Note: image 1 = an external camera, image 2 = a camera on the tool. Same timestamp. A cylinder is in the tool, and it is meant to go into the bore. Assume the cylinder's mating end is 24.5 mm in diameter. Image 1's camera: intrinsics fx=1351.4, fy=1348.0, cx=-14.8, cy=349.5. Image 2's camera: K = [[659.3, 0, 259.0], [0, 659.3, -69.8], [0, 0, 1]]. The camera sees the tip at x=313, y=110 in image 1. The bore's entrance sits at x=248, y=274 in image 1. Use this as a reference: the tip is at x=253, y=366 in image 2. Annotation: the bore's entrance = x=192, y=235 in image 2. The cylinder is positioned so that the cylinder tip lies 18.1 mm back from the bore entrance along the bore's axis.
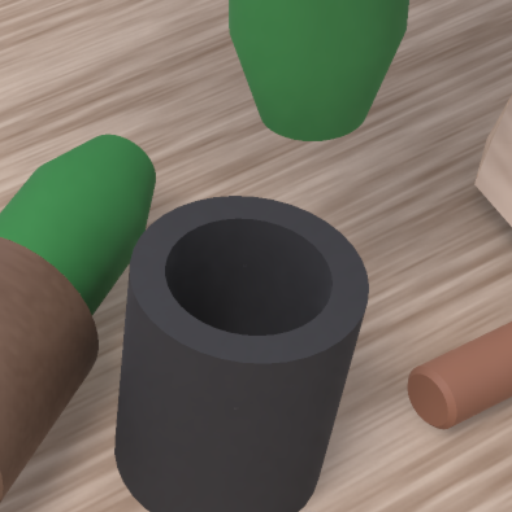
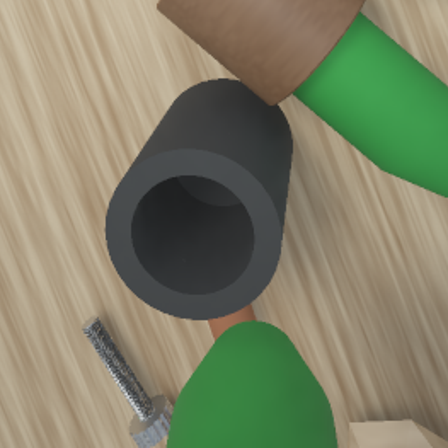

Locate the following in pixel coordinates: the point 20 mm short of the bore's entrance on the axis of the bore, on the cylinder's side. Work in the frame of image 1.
x=266, y=173
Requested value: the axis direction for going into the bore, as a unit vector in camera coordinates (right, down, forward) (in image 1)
[0.02, 0.67, 0.75]
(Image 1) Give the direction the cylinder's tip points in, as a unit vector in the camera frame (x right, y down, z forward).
[0.13, 0.72, 0.68]
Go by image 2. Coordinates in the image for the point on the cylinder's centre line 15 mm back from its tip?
x=252, y=432
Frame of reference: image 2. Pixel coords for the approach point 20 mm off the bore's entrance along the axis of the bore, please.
x=168, y=300
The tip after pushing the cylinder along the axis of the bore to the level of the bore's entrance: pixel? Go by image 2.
x=263, y=297
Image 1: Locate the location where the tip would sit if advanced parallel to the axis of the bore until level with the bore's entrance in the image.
x=294, y=201
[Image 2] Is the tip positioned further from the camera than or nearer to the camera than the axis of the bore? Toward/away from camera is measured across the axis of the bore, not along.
Further
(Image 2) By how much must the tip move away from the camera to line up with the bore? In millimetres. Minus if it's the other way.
-8.5
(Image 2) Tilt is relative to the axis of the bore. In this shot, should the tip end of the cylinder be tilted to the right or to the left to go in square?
It should be tilted to the right.
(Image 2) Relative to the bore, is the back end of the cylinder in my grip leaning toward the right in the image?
Yes
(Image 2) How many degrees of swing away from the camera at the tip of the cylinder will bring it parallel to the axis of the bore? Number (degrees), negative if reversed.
-7
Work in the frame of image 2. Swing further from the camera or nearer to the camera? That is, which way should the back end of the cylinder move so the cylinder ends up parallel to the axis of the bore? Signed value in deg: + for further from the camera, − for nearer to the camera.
7
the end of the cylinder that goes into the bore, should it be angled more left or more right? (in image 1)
left
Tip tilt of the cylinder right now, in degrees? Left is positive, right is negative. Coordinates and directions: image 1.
-7°
